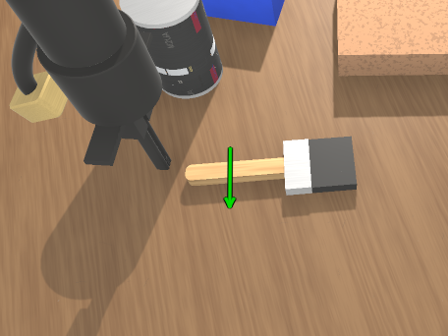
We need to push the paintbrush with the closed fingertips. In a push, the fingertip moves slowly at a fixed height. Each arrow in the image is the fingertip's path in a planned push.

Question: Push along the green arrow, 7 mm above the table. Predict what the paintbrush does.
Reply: It slides, and turns counterclockwise by about 30° (seen from above).
